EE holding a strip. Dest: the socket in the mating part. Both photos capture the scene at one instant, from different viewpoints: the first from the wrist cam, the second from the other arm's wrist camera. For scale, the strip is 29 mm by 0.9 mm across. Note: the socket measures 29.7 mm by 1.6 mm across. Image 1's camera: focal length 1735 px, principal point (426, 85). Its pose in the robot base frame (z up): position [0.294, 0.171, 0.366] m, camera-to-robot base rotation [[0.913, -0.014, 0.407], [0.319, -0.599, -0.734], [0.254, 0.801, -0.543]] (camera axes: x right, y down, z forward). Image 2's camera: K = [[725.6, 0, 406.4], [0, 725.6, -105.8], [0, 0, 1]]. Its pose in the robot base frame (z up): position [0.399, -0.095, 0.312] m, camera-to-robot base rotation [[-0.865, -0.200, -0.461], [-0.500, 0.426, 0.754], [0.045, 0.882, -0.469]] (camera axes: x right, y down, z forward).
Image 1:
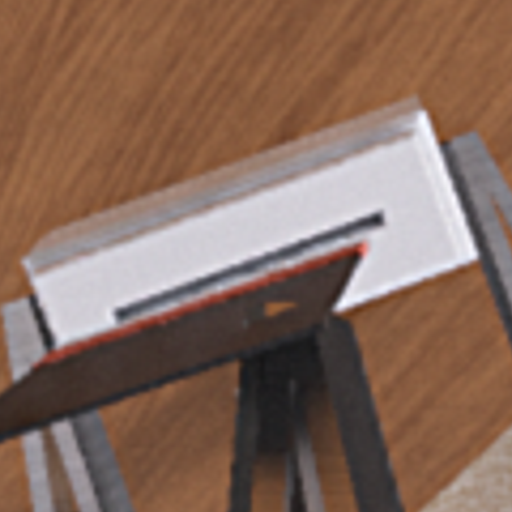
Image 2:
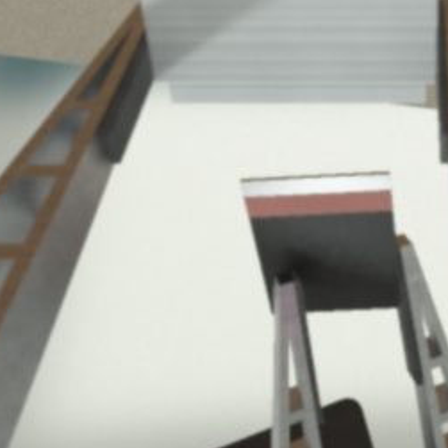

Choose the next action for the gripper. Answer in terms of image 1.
Swing the strip's rear end 4° to the right, pivoting on its leading end. Shift the strip 1 mm to the right and 2 mm toward the bottom of the picture. Then guide it straight in.
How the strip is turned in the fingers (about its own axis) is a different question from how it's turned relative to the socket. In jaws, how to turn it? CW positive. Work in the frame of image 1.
+20°
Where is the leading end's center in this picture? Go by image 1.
(216, 293)
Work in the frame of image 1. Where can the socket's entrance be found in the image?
(247, 267)
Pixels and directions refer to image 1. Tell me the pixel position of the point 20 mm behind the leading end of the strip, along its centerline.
(174, 336)
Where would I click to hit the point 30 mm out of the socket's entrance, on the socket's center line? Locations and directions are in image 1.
(225, 332)
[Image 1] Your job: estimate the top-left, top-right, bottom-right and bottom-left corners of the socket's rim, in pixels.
(109, 311), (380, 210), (385, 224), (114, 325)
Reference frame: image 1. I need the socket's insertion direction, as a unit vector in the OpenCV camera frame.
[-0.04, -0.08, 1.00]
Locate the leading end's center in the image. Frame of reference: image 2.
(314, 176)
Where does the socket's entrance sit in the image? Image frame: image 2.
(304, 78)
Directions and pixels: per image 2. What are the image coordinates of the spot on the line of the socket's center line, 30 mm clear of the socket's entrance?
(313, 204)
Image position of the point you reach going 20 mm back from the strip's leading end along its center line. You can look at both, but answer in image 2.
(326, 245)
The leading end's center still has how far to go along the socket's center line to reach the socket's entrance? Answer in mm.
26 mm
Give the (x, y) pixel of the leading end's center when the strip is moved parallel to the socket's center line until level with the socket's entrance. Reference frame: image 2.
(307, 68)
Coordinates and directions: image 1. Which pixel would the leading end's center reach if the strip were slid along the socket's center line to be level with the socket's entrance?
(236, 244)
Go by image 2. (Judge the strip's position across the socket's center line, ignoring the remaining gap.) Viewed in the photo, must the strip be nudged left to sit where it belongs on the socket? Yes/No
Yes
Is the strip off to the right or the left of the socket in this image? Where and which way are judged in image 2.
The right
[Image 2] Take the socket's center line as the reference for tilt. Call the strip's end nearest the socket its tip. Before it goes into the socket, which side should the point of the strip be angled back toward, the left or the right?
It should be angled back toward the right.
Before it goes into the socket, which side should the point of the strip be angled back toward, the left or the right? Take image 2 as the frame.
It should be angled back toward the right.
